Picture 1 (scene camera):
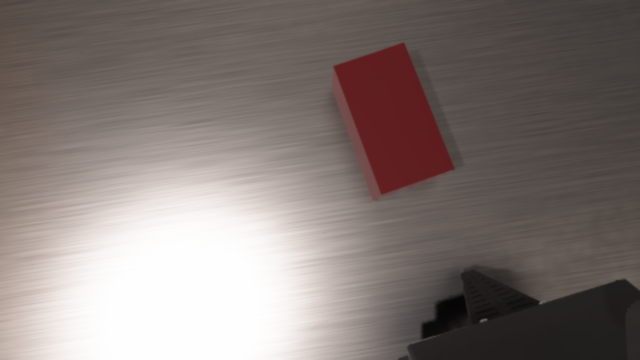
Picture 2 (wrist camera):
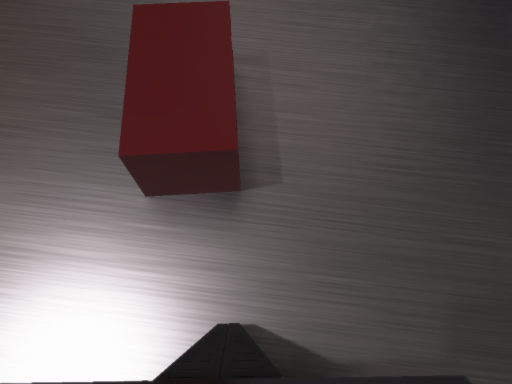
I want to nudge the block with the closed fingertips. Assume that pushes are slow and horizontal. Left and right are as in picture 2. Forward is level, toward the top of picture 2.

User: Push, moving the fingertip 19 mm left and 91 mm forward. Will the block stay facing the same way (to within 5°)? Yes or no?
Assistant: Yes
